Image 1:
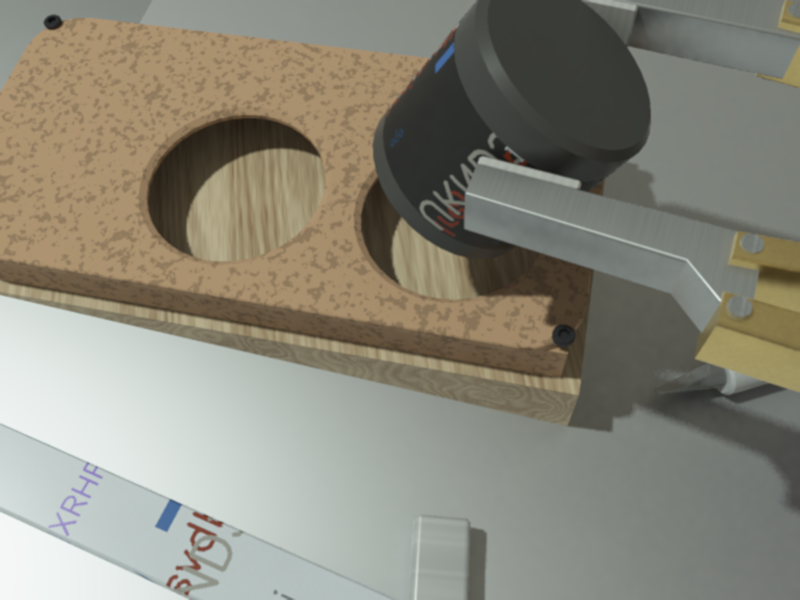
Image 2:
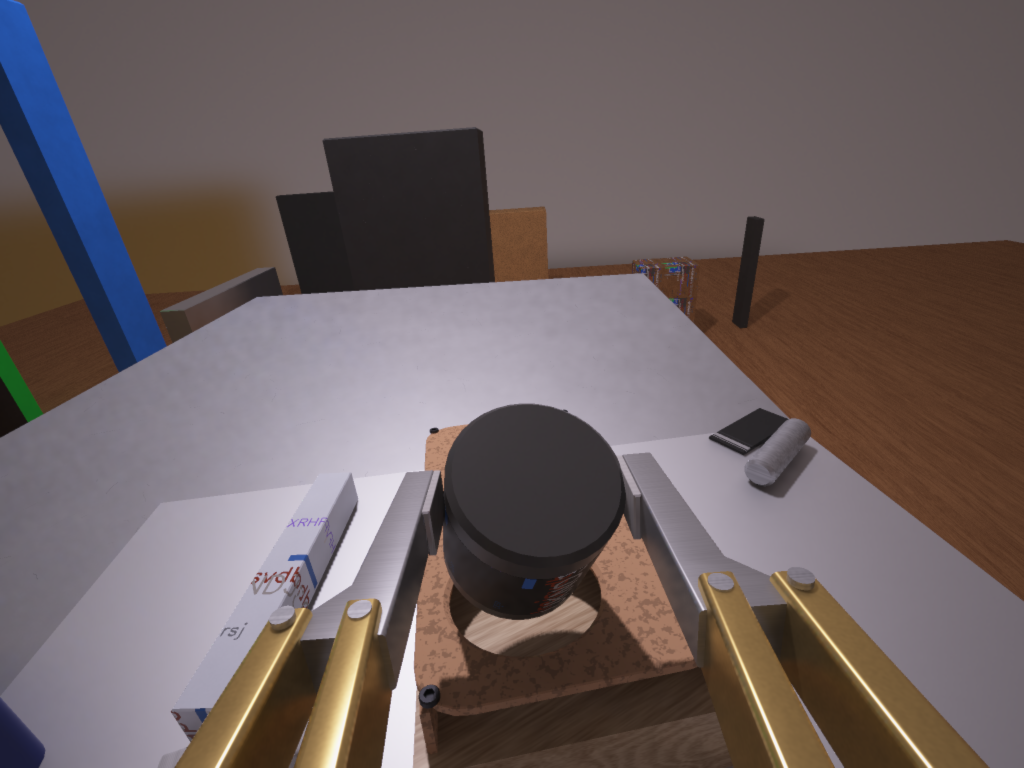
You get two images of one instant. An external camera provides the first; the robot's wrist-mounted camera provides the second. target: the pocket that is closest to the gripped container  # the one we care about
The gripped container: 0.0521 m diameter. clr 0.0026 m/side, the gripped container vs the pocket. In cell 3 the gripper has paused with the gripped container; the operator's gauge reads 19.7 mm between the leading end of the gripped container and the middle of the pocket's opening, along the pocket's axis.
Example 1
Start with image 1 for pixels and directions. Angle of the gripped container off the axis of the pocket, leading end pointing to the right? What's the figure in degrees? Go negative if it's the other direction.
-32.6
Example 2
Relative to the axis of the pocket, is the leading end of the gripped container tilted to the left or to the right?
left
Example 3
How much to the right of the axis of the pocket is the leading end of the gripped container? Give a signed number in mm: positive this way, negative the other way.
-0.9
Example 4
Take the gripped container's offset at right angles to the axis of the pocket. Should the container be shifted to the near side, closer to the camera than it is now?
No
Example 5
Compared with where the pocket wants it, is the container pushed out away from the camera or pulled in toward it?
Pulled in
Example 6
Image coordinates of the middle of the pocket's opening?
(454, 213)
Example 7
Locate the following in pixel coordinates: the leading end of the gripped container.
(451, 179)
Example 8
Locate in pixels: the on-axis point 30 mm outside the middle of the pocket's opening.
(454, 151)
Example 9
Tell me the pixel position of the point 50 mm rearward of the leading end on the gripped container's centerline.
(566, 67)
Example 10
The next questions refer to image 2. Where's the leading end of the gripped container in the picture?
(514, 544)
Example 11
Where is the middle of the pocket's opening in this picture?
(524, 587)
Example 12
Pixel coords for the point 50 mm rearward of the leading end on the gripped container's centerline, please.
(536, 475)
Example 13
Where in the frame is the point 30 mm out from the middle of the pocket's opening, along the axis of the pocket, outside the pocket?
(517, 520)
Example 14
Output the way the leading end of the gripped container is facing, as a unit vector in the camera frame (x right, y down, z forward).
[-0.12, 0.65, 0.75]
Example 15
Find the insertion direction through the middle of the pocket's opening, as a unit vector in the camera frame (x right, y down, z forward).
[0.09, 0.94, 0.32]
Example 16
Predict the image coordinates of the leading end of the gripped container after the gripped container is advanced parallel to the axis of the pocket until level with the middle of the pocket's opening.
(519, 587)
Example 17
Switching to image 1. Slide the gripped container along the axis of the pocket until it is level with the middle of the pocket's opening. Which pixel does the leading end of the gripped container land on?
(451, 218)
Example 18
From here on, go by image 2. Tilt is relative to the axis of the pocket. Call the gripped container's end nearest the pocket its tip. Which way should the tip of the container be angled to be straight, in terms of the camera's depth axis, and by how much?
Toward the camera, 31.4°
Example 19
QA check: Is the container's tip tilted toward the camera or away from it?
The tip is tilted 31.4° away from the camera.
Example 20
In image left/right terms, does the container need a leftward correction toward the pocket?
No
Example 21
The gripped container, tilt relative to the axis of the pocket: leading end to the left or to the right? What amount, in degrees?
left, 9.5 degrees
